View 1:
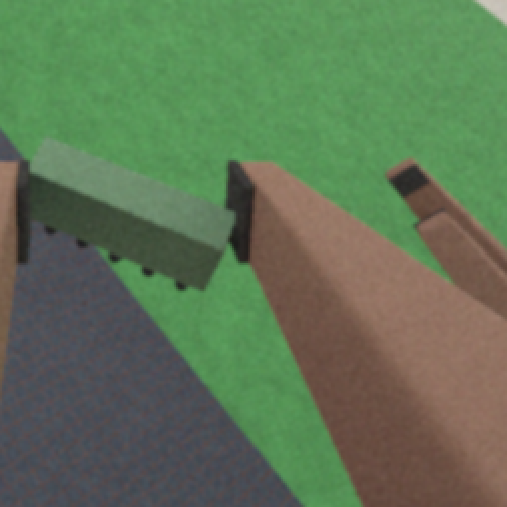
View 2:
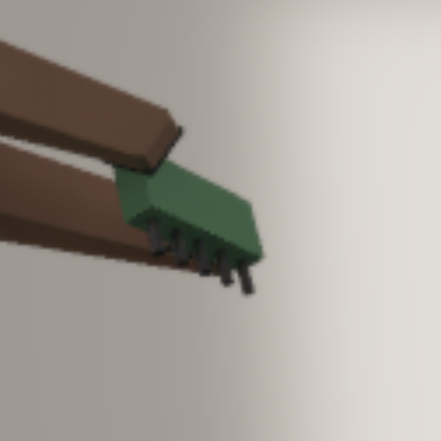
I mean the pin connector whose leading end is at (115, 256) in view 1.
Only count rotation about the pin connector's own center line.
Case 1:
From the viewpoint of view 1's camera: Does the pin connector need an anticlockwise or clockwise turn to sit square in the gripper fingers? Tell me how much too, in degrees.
Anticlockwise, 23°

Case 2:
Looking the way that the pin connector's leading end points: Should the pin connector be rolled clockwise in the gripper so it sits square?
No
